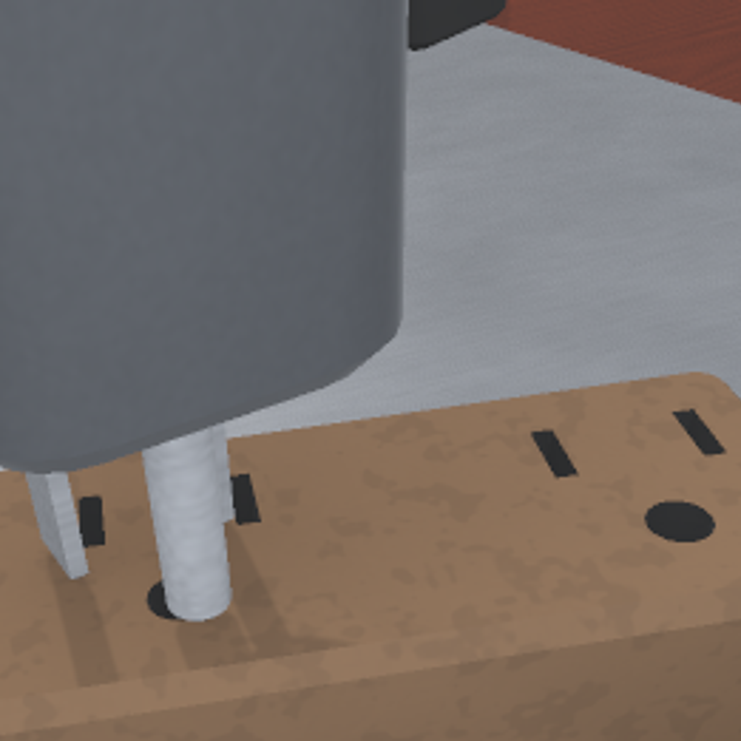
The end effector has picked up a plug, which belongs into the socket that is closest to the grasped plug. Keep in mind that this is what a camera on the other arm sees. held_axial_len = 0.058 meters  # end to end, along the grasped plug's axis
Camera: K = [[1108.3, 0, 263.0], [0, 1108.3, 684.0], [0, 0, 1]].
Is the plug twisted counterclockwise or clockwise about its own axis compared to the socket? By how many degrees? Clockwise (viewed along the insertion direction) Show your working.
Across its tip, its midline runs from (81, 596) to (246, 533)
Matched to the socket, that would run from (74, 577) to (256, 551)
So it's rolled about 21° counterclockwise
=> counterclockwise, 21 degrees
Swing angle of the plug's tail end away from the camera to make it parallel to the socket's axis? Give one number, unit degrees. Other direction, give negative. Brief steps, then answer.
Tip at (166, 564)
30 mm back along its center line: (100, 157)
If it were straight, that would be at (99, 167)
The difference has a component of 10.1 px away from the camera
At about 6.64 px/mm, that's 10.1 / 6.64 = 1.5 mm
Its tail end leans asin(1.5 / 30) = 3° that way, so its tip points towards the camera
=> -3
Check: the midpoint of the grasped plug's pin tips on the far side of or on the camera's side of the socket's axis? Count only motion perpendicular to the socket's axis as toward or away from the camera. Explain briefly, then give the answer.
Tip at (166, 564), socket at (173, 548)
Gap along the axis ≈ 0.7 mm
Pushed straight in, it lands at (167, 571)
Its miss has a component of 21.6 px towards the camera
Scale that way ≈ 8.1 px/mm
Offset = 21.6 / 8.1 = 2.7 mm
=> camera's side
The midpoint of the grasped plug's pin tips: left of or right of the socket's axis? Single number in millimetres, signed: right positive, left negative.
-0.8
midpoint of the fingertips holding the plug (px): (102, 108)
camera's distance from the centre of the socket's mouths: 8.9 cm
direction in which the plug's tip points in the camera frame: [0.07, 0.72, 0.69]
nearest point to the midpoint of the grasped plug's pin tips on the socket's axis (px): (172, 541)
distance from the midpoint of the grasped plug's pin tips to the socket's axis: 2.8 mm
